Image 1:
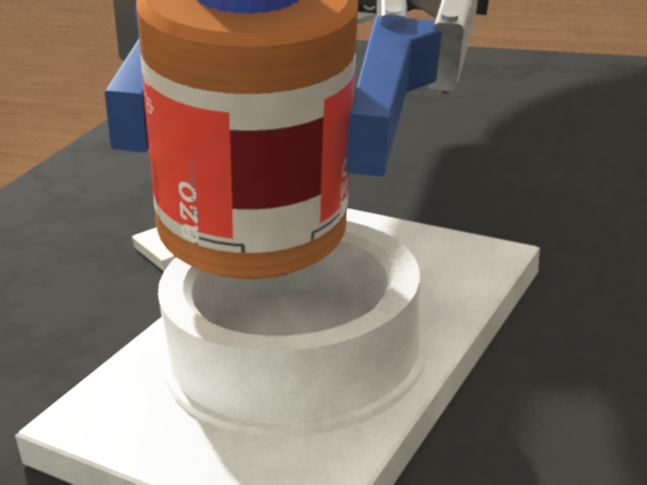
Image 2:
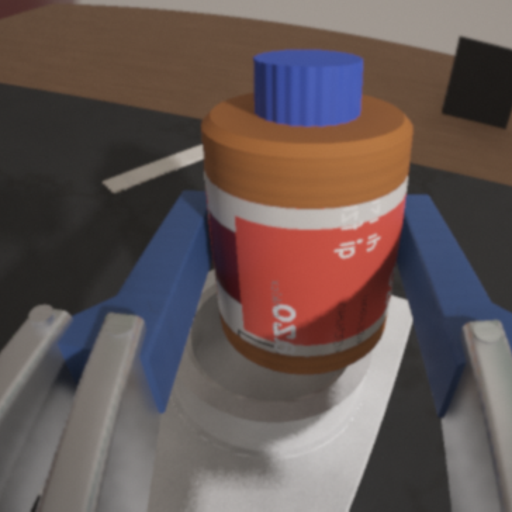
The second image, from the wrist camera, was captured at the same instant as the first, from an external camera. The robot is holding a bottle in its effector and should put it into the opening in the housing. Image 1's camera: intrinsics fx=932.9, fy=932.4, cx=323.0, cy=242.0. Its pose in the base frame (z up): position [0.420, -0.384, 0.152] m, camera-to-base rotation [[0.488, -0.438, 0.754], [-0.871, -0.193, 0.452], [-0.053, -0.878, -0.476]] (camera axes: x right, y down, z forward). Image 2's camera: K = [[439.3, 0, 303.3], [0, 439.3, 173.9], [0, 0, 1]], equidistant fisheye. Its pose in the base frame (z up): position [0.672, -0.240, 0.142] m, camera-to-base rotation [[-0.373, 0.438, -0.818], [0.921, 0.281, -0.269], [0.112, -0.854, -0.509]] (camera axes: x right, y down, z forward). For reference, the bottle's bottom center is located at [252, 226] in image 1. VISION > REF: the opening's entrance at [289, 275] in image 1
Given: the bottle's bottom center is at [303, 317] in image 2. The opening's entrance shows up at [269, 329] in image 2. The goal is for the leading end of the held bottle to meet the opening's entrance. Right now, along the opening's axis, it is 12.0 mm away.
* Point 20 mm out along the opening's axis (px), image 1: [283, 204]
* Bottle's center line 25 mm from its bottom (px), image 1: [250, 139]
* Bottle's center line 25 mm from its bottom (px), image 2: [304, 245]
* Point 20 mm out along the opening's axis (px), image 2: [274, 286]
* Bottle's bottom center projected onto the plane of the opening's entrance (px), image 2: [299, 341]
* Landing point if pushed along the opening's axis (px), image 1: [256, 267]
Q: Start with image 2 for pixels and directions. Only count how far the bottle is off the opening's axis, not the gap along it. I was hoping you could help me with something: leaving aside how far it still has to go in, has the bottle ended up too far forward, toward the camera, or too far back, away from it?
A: forward
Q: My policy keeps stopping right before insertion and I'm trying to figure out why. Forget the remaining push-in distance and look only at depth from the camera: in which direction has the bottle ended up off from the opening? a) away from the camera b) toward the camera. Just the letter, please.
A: b
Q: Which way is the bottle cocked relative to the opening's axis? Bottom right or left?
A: Right
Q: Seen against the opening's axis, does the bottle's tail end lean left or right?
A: Left
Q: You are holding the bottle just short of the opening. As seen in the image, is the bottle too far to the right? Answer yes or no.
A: Yes
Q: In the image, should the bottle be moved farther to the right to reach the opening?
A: No
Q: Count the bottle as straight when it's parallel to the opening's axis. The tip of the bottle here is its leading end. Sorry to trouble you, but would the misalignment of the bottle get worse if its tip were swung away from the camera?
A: No
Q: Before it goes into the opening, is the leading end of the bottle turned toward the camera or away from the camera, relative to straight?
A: toward
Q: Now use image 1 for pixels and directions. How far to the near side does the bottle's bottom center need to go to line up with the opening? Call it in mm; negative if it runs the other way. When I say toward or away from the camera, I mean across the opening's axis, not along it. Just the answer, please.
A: 5.8
